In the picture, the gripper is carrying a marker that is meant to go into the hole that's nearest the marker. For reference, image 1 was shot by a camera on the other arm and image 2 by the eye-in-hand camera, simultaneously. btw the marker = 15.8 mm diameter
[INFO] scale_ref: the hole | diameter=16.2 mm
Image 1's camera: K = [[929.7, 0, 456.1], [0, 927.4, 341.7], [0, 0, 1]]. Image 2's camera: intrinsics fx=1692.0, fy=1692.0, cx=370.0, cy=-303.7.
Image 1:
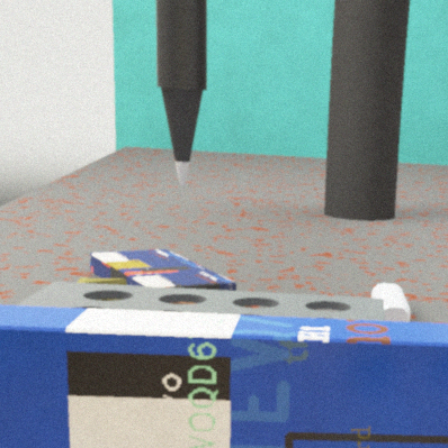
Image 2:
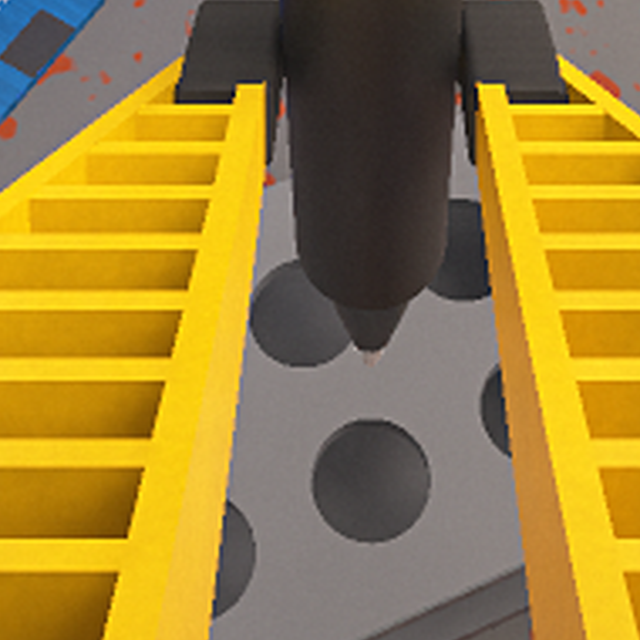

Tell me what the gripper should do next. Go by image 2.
It's lined up and straight, so guide it straight in.
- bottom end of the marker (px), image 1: (182, 184)
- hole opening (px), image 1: (182, 299)
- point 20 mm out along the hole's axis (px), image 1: (182, 242)
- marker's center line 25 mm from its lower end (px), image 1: (182, 109)
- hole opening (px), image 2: (371, 479)
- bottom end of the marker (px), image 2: (370, 360)
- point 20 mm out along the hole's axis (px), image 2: (371, 423)
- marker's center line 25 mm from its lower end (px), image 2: (370, 266)
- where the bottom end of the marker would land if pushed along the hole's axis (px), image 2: (370, 480)
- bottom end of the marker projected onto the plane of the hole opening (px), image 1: (183, 299)
